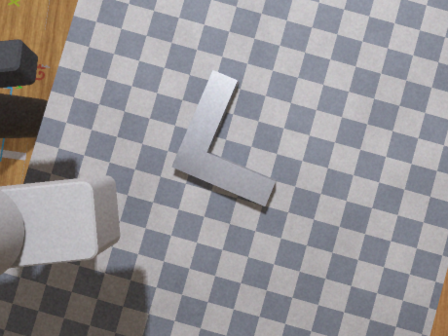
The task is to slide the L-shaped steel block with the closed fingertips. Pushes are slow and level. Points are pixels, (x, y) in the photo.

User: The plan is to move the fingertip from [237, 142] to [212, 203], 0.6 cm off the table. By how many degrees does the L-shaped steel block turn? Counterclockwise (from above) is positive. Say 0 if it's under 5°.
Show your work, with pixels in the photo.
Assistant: In the photo, it goes mostly down.
The center of mass is at [218, 146].
The push's line passes right of the center of mass.
Pushing down, right of the center of mass, turns it clockwise.
Answer: -19
